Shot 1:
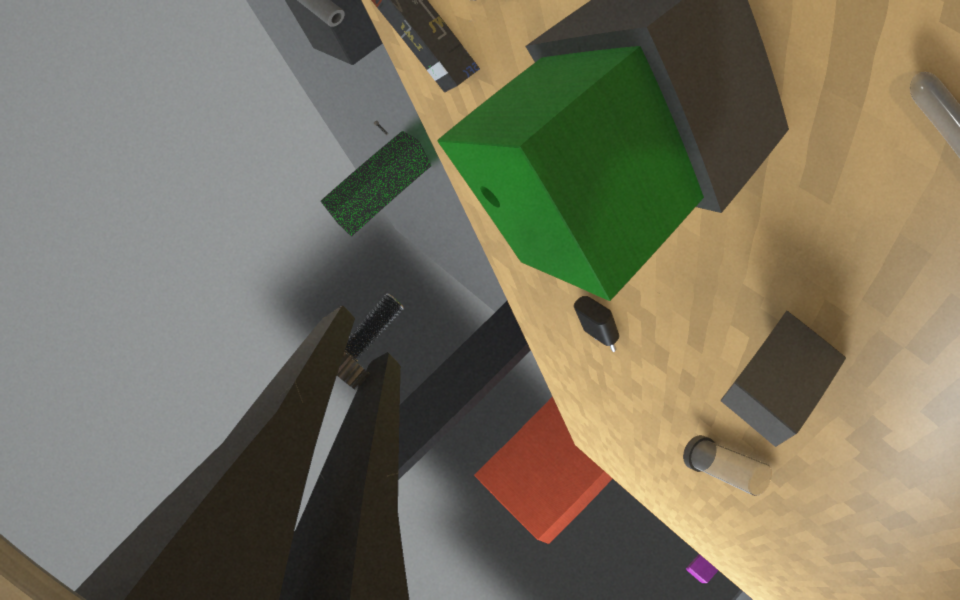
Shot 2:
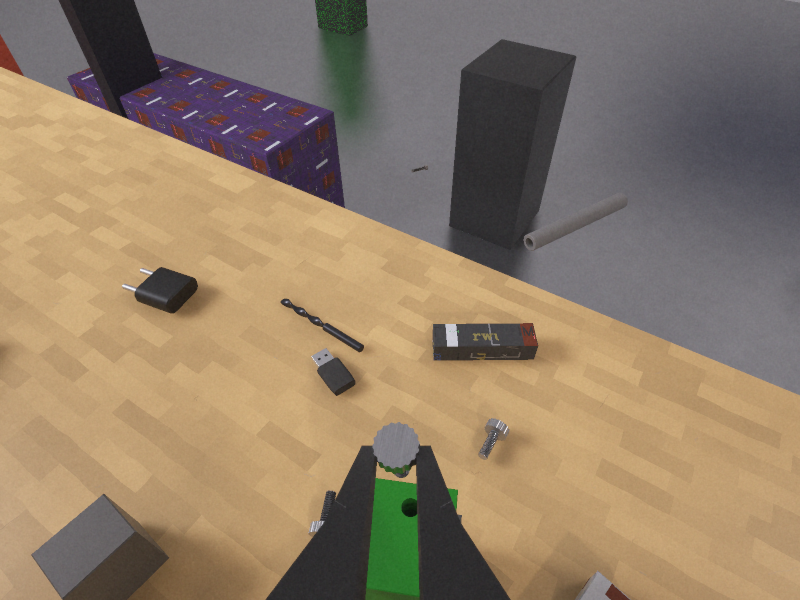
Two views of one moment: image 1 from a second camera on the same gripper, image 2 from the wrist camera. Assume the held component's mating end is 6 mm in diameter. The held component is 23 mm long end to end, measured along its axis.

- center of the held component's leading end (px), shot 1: (395, 300)
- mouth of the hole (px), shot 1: (490, 196)
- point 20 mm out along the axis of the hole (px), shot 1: (433, 248)
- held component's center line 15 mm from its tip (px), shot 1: (355, 346)
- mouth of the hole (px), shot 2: (410, 507)
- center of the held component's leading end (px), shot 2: (401, 469)
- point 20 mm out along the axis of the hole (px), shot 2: (410, 487)
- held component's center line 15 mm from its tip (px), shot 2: (398, 454)
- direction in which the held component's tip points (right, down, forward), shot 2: [0.06, 0.60, 0.80]
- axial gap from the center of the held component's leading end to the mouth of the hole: 36 mm
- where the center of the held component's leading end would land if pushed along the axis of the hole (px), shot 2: (402, 507)
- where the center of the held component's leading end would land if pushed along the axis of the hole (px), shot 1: (497, 206)
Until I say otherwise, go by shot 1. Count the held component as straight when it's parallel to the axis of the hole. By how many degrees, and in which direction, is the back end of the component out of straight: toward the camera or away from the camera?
4°, toward the camera
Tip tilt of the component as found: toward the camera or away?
As found, the tip is tilted 4° away from the camera.
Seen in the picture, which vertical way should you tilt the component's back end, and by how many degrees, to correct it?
Up, 5°
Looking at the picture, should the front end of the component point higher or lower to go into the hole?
lower
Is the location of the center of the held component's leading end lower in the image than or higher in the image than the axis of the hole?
lower
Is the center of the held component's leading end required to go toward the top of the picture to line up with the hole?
yes
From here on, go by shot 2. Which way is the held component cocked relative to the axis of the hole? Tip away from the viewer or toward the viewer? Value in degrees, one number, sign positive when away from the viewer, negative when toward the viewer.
5
